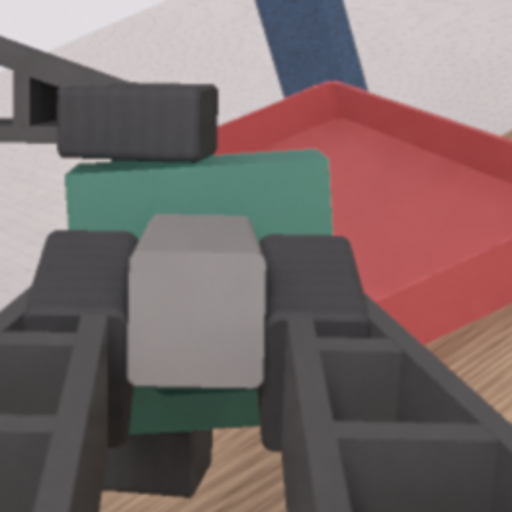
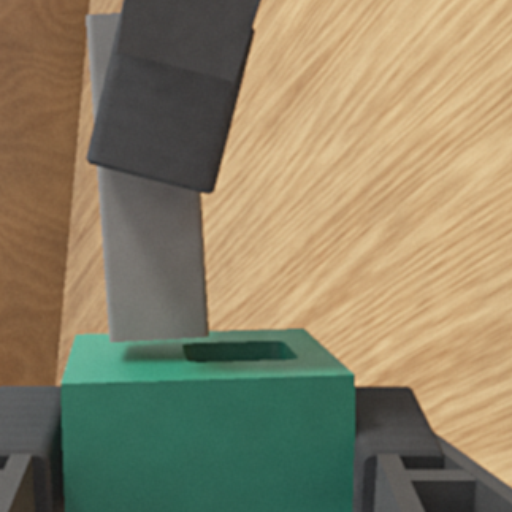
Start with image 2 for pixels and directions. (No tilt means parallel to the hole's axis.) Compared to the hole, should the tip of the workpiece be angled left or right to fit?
Left.
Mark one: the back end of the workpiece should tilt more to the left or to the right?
right
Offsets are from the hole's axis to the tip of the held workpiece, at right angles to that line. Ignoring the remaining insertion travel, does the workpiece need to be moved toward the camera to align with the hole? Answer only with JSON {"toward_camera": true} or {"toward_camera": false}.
{"toward_camera": false}
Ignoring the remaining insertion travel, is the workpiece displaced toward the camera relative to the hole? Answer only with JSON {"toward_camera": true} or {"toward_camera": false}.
{"toward_camera": true}
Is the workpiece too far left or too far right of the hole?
left
